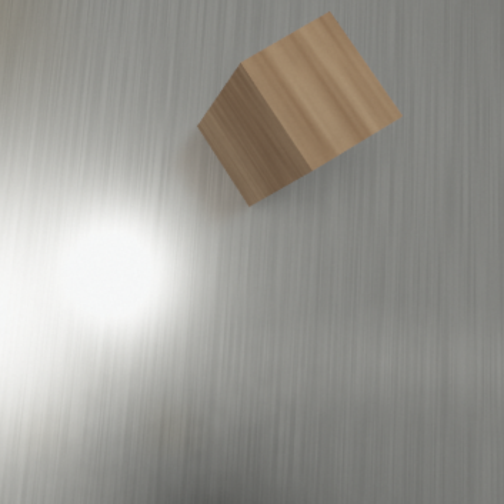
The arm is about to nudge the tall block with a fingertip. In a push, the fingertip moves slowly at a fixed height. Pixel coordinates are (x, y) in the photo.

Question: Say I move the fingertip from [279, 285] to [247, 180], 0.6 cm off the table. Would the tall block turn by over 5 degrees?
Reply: Yes.
